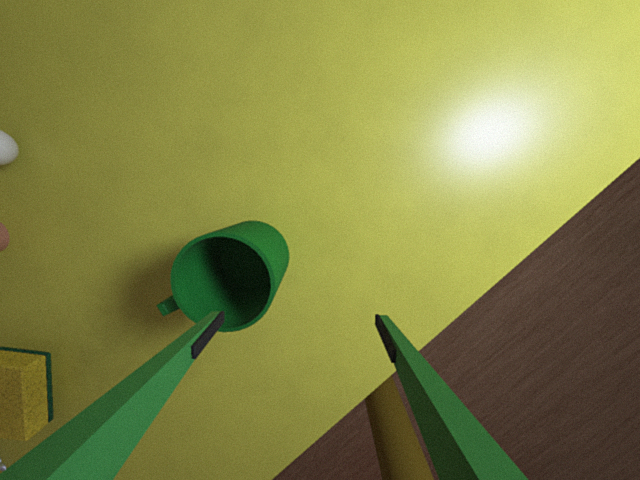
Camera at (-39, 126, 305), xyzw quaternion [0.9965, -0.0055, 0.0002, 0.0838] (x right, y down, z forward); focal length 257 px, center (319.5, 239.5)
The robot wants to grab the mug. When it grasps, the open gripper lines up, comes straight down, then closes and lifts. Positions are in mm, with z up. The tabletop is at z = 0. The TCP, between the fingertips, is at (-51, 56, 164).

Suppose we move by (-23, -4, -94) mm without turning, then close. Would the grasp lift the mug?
Yes.

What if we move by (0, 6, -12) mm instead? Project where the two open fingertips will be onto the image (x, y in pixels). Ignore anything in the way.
(230, 299) and (371, 302)

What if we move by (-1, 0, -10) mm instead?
(229, 308) and (370, 311)

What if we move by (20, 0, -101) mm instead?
(283, 268) and (373, 270)

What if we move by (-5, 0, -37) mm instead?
(236, 293) and (357, 295)
